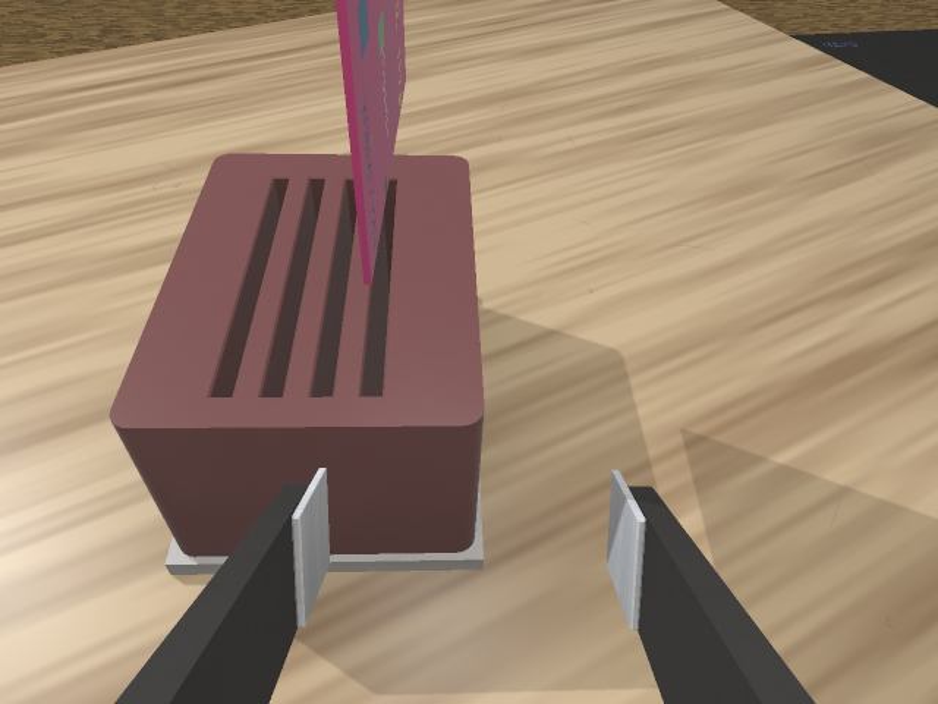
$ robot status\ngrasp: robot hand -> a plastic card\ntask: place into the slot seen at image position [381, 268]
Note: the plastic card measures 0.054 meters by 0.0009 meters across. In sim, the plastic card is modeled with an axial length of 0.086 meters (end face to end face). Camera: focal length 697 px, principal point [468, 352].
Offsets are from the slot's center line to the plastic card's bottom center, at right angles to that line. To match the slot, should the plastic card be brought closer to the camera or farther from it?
Farther

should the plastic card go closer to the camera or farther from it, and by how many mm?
farther from the camera, 2.7 mm

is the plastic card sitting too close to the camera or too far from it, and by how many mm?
too close to the camera, 2.7 mm

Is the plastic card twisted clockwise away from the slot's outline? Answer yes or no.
Yes

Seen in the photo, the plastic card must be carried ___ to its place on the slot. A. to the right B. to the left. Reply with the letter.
B
